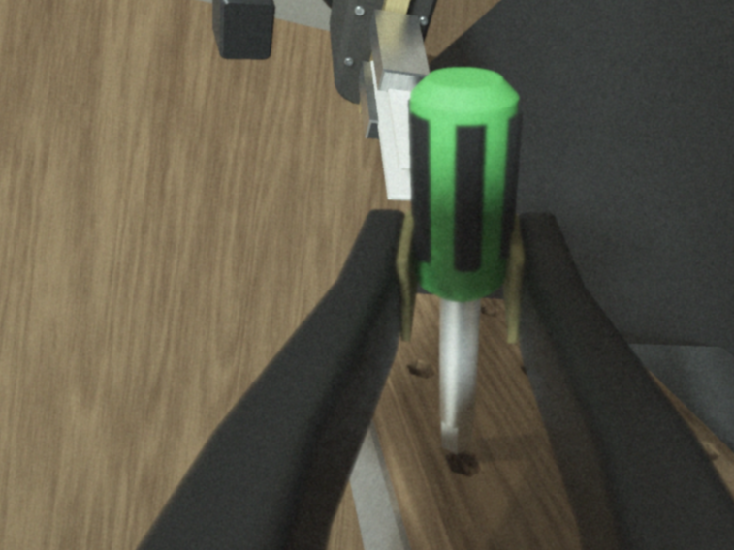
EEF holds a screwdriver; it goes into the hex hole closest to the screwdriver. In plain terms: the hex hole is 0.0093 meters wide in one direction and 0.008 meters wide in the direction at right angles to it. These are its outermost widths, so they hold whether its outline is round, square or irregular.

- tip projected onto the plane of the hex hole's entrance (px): (453, 452)

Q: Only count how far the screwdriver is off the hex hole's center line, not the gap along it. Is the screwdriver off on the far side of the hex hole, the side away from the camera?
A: Yes

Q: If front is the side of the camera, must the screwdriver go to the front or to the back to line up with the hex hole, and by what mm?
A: To the front, 2 mm.
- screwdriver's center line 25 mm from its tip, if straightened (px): (481, 358)

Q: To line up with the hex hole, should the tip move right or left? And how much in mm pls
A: 3 mm right

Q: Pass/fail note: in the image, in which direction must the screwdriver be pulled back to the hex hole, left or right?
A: Right

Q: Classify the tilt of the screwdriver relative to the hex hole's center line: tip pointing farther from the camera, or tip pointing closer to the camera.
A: farther
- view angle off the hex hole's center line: 51°
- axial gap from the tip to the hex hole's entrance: 4 mm
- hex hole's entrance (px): (464, 462)
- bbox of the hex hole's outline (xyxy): [447, 450, 481, 475]
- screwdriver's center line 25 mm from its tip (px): (458, 368)

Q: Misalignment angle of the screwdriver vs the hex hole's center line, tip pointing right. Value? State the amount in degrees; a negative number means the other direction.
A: 10

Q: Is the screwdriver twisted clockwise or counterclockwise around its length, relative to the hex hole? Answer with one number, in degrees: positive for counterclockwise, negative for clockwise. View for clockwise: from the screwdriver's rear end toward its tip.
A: -18

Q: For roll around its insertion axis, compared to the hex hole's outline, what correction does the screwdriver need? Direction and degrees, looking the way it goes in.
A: Counterclockwise 18°
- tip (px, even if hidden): (457, 441)
